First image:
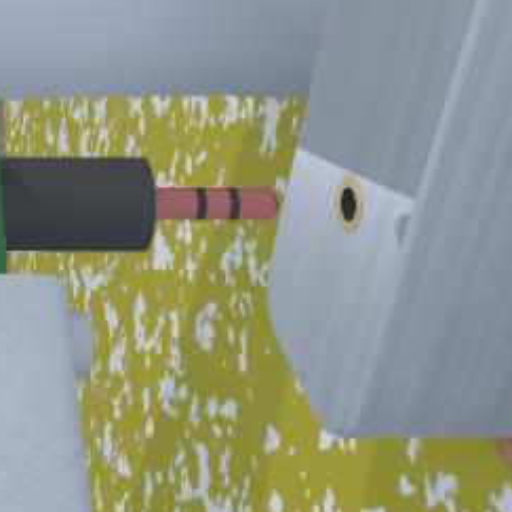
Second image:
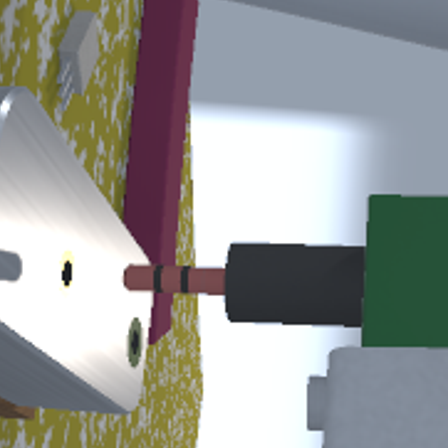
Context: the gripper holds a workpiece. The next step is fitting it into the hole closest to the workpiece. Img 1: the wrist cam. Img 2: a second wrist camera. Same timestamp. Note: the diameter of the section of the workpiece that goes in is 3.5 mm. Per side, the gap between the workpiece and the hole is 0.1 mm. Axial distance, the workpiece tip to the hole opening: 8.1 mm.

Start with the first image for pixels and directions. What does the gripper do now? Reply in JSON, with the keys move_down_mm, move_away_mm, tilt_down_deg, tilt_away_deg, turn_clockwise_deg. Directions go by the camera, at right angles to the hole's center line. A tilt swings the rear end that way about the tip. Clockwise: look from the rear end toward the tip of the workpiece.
{"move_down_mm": 0.0, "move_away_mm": 0.1, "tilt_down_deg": 0, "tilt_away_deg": 0, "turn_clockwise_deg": 0}
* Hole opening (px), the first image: (348, 204)
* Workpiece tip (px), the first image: (273, 204)
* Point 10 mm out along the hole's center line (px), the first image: (255, 204)
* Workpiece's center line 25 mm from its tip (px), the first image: (41, 203)
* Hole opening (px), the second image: (66, 273)
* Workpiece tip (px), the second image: (125, 277)
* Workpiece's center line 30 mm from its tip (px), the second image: (359, 286)
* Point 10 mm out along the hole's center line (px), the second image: (139, 277)
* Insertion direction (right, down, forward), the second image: [-1.00, -0.03, 0.02]
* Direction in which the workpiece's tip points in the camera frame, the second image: [-1.00, -0.03, 0.02]
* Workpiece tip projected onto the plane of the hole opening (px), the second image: (67, 274)
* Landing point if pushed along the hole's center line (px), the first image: (349, 204)
